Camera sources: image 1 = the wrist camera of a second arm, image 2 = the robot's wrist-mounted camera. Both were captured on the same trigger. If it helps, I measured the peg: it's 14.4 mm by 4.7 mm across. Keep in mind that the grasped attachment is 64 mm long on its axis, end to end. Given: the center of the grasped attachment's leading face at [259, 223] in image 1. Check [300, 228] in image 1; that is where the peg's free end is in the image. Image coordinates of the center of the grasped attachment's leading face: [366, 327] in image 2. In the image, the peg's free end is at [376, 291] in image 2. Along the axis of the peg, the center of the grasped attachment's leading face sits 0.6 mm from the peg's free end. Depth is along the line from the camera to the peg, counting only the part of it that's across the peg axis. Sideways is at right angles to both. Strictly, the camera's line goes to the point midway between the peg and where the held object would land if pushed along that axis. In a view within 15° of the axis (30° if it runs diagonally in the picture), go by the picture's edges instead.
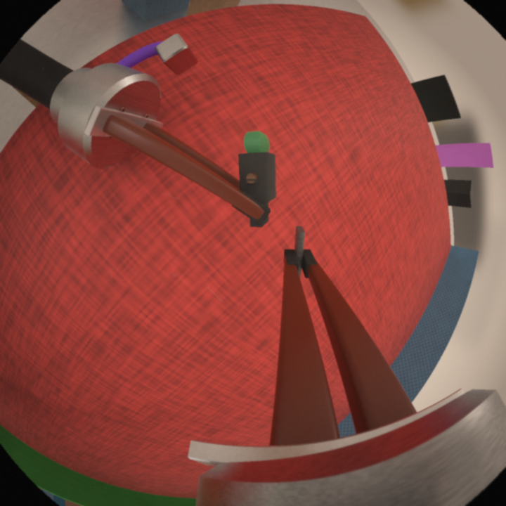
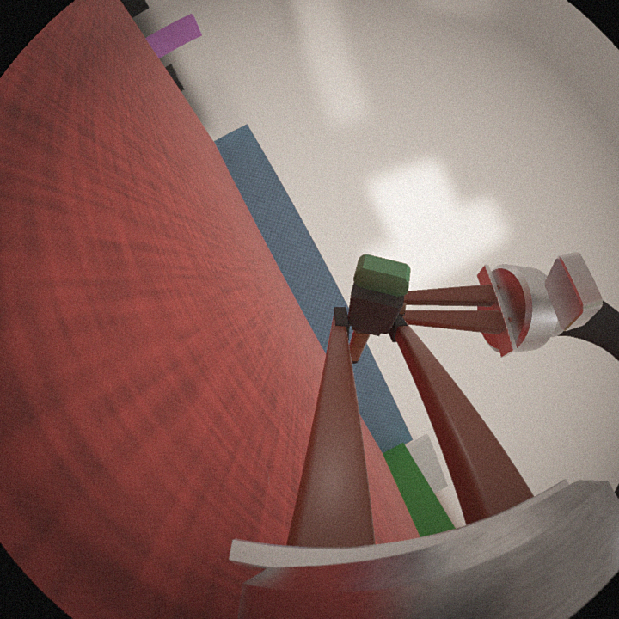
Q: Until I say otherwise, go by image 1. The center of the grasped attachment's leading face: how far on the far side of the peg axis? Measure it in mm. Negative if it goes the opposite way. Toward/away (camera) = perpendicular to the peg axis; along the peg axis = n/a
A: 6.8

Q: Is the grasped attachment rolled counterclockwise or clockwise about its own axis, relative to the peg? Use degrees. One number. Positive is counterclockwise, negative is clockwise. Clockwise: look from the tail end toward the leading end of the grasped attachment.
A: -16

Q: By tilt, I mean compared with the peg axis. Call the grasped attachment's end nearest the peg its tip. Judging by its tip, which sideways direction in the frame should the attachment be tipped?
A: Left

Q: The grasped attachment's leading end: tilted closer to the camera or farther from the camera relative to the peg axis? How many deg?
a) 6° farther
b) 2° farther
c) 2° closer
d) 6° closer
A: c

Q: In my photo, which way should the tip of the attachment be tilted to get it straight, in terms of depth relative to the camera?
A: Away from the camera

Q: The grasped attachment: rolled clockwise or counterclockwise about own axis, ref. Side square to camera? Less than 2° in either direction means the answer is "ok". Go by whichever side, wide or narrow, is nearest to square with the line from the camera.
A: Clockwise

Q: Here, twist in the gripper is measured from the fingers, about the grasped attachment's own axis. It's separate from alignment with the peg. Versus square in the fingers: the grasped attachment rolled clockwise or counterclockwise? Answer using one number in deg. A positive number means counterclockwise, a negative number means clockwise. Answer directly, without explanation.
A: -16

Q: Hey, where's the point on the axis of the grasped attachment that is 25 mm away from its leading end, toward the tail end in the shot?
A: [258, 189]

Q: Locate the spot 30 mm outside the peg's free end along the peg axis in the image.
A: [302, 185]

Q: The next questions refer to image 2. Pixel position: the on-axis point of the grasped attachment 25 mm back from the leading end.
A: [372, 309]

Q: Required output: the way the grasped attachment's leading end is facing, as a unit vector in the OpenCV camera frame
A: [0.04, 0.46, 0.89]

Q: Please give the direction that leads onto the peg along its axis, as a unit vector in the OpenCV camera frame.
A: [0.00, 0.48, 0.88]

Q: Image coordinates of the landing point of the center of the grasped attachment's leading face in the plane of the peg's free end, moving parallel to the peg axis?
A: [366, 327]

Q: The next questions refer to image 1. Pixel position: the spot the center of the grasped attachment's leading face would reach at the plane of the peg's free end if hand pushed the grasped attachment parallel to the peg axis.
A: [259, 224]

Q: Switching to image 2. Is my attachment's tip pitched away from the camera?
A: Yes.
